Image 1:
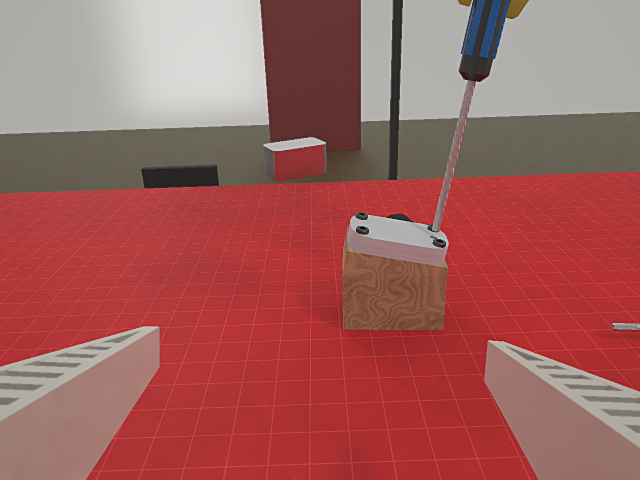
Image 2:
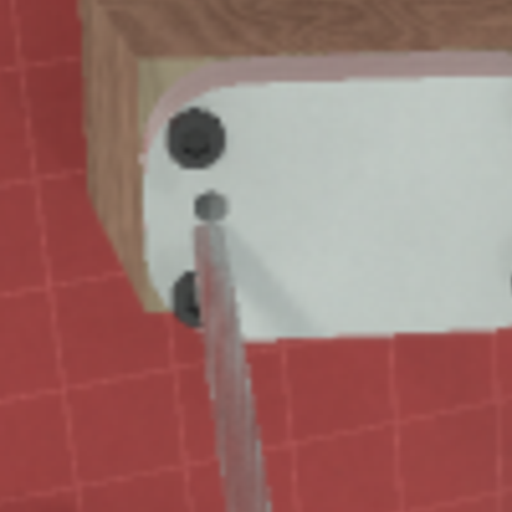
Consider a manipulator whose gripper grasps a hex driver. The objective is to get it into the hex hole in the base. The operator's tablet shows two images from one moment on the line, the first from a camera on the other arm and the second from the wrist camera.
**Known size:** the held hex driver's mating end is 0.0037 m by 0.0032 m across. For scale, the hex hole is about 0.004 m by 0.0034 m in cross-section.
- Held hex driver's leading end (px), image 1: [435, 230]
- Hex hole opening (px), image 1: [433, 237]
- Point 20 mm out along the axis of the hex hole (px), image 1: [444, 199]
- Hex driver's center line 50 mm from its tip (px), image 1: [460, 127]
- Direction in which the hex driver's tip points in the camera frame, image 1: [-0.14, 0.92, 0.36]
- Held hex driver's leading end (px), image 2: [207, 235]
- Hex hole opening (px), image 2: [211, 207]
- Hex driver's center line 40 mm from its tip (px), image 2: [238, 440]
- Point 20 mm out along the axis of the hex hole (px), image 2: [221, 287]
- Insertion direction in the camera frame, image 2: [-0.09, -0.38, 0.92]
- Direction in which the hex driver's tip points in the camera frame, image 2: [-0.11, -0.43, 0.90]
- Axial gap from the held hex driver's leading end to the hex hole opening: 3 mm
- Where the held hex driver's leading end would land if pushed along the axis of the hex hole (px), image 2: [206, 224]
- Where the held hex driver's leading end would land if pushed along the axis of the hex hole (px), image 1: [433, 236]
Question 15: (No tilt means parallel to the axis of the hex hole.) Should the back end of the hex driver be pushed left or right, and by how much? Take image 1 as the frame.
Right, 2°
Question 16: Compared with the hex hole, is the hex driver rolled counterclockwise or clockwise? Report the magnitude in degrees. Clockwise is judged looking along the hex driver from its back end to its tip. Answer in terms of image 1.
Hard to tell from this view: somewhere between 22° clockwise and 14° counterclockwise. A closer look or another angle would help.
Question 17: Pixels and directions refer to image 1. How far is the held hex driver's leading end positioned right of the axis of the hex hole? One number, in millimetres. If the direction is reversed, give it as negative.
0
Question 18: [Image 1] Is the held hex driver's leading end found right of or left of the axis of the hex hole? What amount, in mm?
0 mm
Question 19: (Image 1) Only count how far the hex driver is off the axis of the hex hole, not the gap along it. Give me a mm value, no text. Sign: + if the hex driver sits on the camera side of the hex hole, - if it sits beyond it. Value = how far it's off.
-2
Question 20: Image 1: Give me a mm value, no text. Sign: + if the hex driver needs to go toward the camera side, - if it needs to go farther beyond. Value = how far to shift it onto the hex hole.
2
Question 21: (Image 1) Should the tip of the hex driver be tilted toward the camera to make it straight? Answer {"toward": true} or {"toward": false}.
{"toward": false}
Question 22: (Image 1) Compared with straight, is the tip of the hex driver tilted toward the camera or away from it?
The tip is tilted 3° toward the camera.
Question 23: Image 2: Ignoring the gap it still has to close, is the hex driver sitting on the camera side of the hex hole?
No
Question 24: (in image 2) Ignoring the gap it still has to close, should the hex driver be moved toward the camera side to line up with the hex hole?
Yes
